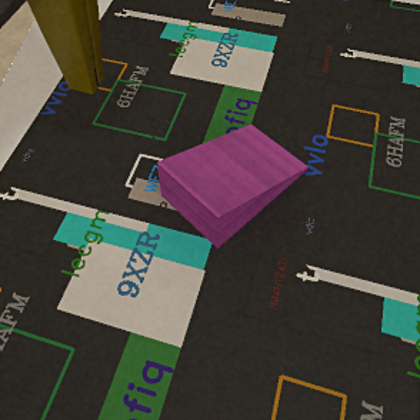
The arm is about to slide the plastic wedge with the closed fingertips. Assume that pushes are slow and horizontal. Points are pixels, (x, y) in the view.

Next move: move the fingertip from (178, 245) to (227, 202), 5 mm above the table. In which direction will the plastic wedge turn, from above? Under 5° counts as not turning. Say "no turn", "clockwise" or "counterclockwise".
counterclockwise
